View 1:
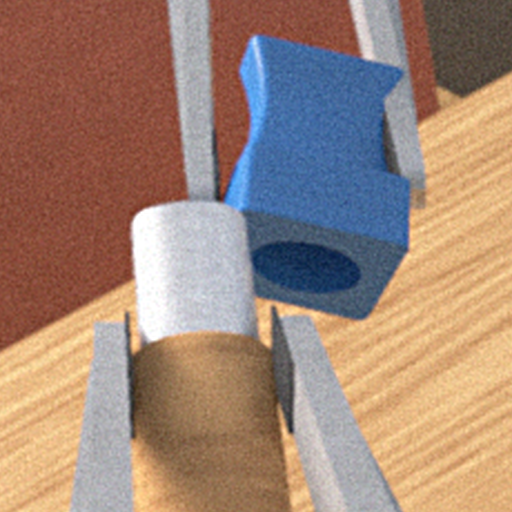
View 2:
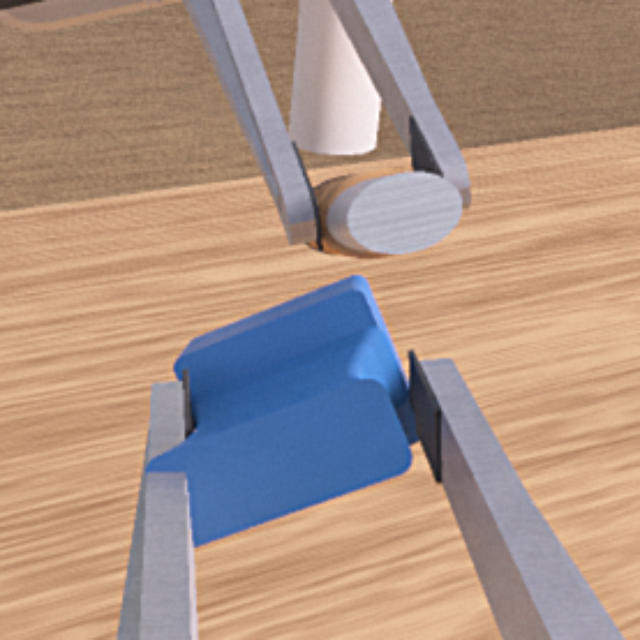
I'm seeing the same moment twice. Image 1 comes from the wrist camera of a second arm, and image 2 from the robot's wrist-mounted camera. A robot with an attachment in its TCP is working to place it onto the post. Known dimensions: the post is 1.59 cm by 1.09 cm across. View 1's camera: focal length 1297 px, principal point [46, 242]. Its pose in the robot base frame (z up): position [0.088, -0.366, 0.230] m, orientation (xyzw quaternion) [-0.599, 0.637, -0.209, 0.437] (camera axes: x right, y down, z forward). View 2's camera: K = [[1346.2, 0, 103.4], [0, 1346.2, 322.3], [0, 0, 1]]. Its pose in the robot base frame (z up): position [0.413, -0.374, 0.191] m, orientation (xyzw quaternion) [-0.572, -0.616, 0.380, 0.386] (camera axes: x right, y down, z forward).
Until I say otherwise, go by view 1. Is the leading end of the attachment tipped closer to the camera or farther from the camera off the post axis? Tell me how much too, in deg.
5° closer

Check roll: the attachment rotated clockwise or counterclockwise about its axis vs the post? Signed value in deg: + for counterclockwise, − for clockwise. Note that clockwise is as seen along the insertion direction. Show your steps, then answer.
Across its leading end, its midline runs from [223, 248] to [388, 286]
Matched to the post, that would run from [220, 258] to [392, 277]
So it's rolled about 11° counterclockwise
Answer: 11

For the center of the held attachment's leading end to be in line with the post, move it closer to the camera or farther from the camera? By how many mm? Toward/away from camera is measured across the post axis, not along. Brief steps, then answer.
Leading end at [305, 267], post at [188, 224]
Gap along the axis ≈ 4.4 mm
Pushed straight on, it lands at [309, 291]
Its miss has a component of 80.6 px farther from the camera
Scale that way ≈ 3.83 px/mm
Offset = 80.6 / 3.83 = 21.0 mm
Answer: 21.0 mm closer

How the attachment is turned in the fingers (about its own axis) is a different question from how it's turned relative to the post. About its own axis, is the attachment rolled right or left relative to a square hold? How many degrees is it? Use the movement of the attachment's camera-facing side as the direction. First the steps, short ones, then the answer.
Across its leading end, its midline runs from [223, 248] to [388, 286]
Square in the fingers, that would run from [220, 264] to [393, 270]
So it's rolled about 18° right
Answer: 18° right

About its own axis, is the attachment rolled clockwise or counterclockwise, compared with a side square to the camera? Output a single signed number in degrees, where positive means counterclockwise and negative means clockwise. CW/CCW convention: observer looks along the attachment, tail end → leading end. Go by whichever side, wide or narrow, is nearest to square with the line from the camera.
14

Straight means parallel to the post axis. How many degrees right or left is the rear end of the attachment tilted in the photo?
10° right.

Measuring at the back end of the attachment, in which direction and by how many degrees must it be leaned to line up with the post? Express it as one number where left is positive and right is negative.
+10°
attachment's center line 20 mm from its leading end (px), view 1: [313, 171]
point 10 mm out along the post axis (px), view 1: [183, 168]
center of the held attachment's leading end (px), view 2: [302, 377]
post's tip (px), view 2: [404, 213]
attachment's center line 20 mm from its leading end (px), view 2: [291, 413]
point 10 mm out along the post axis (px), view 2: [419, 212]
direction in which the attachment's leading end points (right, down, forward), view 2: [0.20, -0.17, 0.96]
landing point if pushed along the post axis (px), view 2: [298, 374]

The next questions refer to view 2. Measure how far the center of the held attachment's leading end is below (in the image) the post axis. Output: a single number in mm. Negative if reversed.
22.2

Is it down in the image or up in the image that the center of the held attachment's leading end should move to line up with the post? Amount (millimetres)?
22.2 mm up

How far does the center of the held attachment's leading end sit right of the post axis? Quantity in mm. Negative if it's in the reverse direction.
-14.3

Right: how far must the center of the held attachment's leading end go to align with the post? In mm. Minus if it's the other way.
14.3
